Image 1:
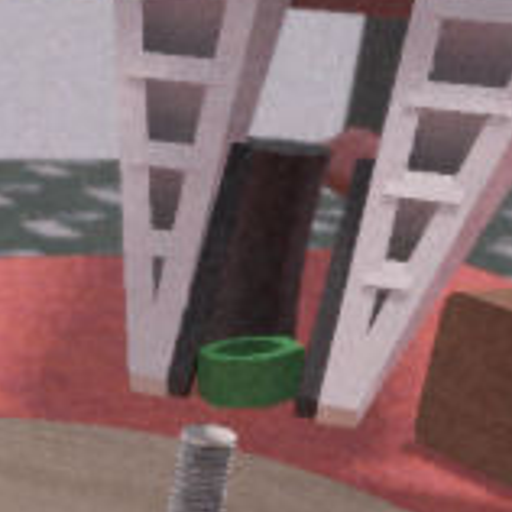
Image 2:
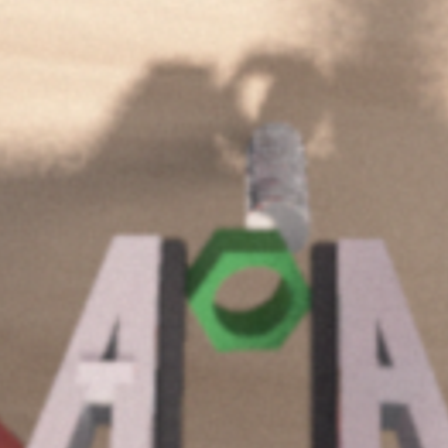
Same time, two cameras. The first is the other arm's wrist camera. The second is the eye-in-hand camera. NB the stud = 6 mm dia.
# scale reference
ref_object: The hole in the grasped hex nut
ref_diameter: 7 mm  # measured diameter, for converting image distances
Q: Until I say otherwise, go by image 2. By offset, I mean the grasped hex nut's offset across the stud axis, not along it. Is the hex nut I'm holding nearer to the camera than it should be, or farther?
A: It's farther than it should be.

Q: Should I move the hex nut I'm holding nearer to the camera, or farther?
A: I should move it nearer.

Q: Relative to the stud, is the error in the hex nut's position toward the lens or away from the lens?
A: Away from the lens

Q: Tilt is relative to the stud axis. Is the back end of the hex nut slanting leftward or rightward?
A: It slants rightward.

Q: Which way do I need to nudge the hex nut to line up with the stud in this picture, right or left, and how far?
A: Right, 3 mm

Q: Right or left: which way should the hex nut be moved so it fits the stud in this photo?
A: right
